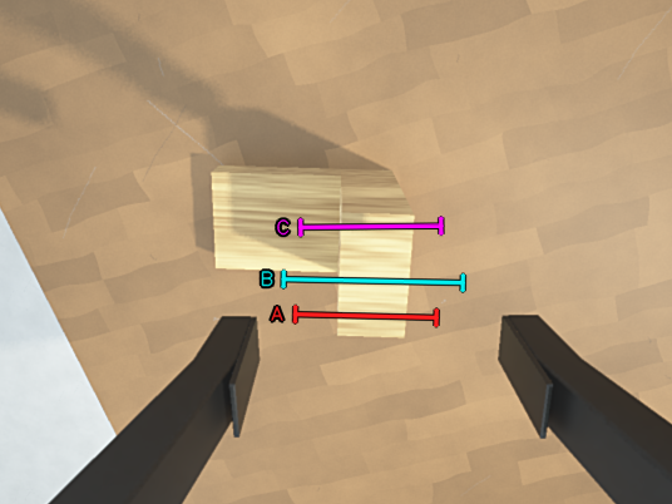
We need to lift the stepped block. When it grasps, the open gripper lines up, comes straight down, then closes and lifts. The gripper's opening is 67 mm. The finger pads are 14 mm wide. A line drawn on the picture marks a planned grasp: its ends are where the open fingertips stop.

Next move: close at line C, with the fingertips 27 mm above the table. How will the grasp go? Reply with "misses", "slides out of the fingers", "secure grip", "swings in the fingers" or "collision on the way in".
secure grip
